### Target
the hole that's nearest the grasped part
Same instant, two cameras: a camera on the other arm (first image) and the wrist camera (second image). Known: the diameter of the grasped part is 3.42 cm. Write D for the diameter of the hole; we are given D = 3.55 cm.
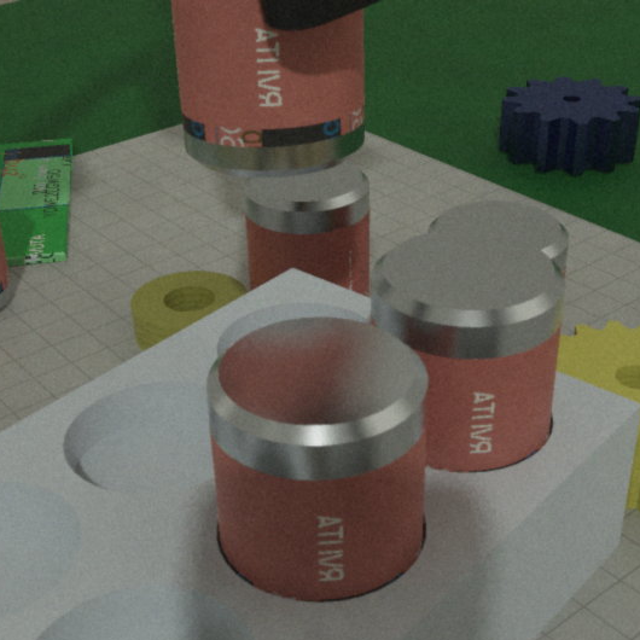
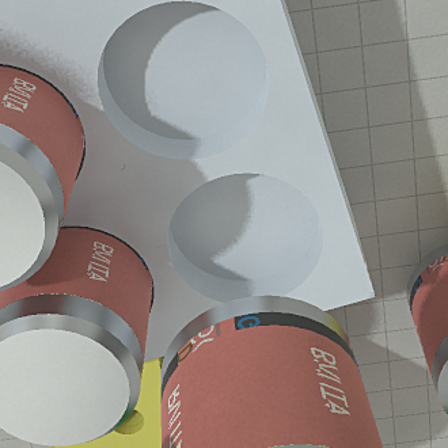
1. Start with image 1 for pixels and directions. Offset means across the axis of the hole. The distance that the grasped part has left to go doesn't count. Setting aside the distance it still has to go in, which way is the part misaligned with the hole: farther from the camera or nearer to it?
Nearer
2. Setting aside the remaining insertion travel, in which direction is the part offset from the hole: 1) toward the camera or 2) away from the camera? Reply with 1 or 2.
1
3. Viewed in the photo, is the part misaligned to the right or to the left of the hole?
Left
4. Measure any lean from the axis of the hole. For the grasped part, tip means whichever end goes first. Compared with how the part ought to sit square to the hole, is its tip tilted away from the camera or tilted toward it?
Toward it
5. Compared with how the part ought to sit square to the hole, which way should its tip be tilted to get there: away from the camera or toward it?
Away from the camera
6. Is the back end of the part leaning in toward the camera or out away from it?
away
